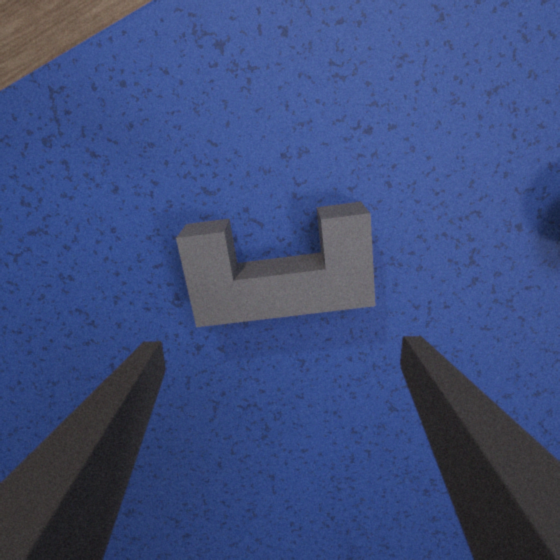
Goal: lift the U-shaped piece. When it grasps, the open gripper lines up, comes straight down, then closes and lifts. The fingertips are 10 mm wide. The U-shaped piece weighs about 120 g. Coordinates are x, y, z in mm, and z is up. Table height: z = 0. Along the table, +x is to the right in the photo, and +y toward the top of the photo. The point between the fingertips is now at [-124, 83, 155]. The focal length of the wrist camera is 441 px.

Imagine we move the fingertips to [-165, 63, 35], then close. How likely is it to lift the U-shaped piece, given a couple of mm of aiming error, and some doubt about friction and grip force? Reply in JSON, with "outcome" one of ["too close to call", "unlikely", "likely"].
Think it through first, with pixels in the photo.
Open fingertips: [142, 269] and [264, 266]
Their height above the table: 35 mm
Way in: clear.
Between the pads: nothing. They close 6 mm short of it.
Answer: {"outcome": "unlikely"}
